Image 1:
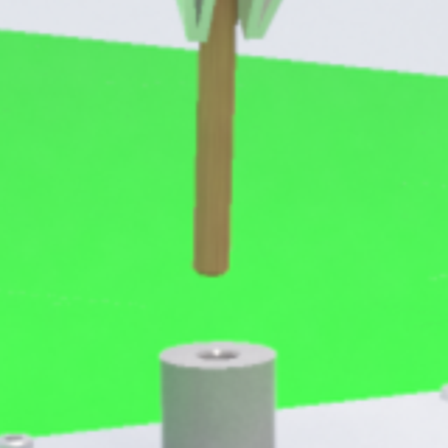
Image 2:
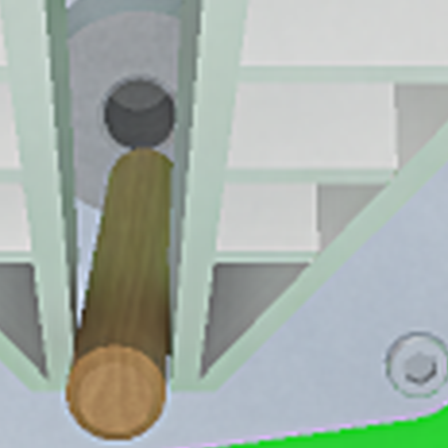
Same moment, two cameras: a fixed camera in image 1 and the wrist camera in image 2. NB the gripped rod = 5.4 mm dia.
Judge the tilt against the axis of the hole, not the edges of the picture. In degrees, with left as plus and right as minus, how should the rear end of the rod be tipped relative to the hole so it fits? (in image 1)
+2°
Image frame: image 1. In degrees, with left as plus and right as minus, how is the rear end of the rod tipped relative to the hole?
-2°
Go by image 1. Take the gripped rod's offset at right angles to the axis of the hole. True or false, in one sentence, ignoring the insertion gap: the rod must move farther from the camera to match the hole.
False, it must not move farther from the camera.
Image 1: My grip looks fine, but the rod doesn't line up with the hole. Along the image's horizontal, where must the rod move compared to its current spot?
To the right of it.
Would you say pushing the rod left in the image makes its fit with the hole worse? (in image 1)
Yes
